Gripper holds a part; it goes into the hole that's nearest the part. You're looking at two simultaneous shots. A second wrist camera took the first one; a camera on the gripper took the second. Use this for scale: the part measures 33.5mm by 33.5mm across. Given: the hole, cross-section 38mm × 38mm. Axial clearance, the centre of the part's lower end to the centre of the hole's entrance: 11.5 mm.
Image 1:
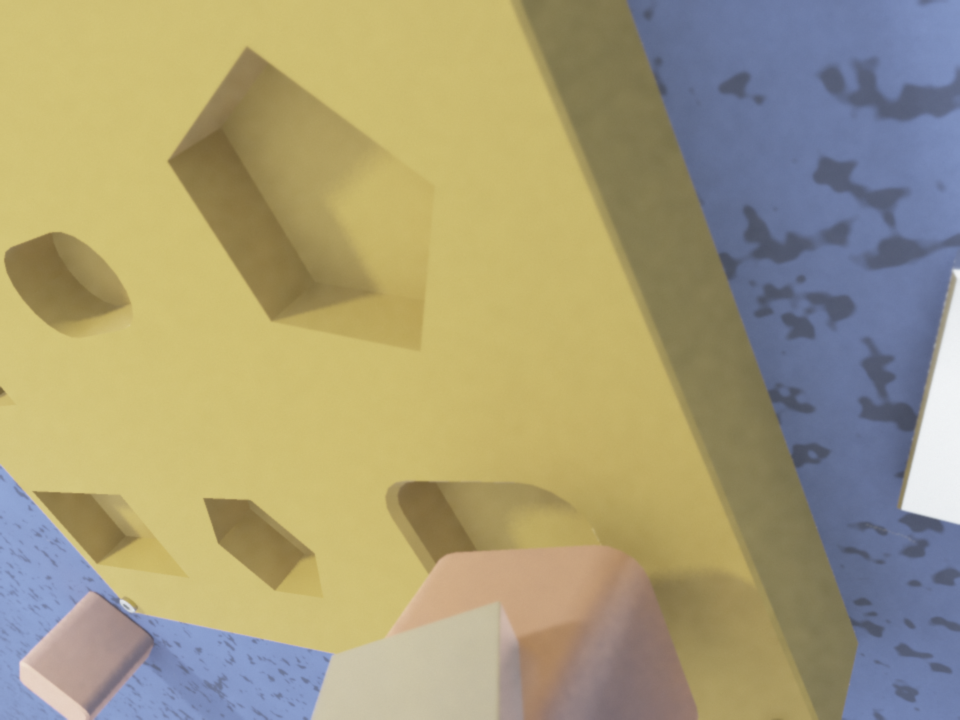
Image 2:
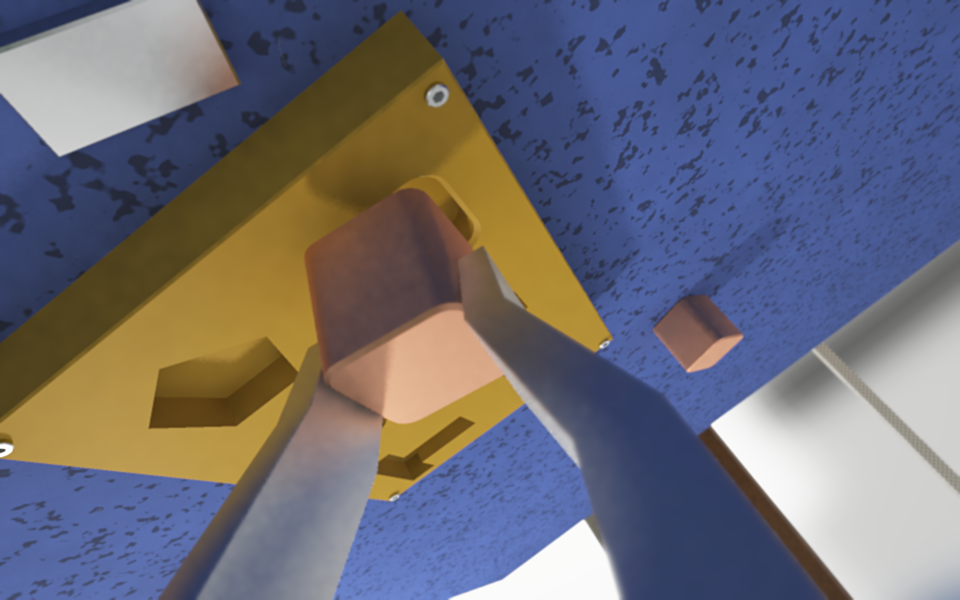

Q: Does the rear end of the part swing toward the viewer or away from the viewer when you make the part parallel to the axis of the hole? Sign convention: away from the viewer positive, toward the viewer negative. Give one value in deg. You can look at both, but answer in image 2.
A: 7

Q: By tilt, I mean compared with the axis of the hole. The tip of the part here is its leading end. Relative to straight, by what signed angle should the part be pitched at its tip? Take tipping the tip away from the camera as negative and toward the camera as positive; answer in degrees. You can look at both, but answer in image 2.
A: +7°

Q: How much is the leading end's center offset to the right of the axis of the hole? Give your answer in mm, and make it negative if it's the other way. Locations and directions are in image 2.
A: -3.7

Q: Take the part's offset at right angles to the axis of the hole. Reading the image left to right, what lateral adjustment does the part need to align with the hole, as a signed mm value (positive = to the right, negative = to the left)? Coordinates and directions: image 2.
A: +3.7 mm

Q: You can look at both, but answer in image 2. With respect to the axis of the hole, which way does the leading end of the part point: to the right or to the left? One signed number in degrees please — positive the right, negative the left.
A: 11

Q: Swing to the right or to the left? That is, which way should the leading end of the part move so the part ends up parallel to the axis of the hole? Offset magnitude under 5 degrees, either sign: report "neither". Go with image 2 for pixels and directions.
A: Left

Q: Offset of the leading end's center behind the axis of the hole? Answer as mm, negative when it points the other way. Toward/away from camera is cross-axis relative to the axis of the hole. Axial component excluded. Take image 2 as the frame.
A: -15.7
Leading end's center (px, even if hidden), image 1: (564, 639)
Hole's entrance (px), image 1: (512, 572)
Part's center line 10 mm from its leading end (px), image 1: (540, 691)
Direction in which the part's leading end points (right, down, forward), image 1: [0.41, -0.44, 0.80]
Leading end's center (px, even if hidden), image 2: (392, 253)
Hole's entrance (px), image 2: (405, 248)
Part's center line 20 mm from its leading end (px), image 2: (410, 315)
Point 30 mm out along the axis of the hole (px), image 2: (455, 328)
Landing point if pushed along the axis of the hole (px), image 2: (374, 223)
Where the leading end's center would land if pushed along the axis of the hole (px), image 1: (594, 578)

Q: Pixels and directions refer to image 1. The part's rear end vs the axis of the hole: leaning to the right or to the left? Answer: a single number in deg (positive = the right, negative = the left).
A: 1

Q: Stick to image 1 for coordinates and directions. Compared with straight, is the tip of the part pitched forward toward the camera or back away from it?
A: The tip is pitched back away from the camera.

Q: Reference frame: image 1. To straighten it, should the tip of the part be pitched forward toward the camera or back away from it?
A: The tip should be pitched forward toward the camera.
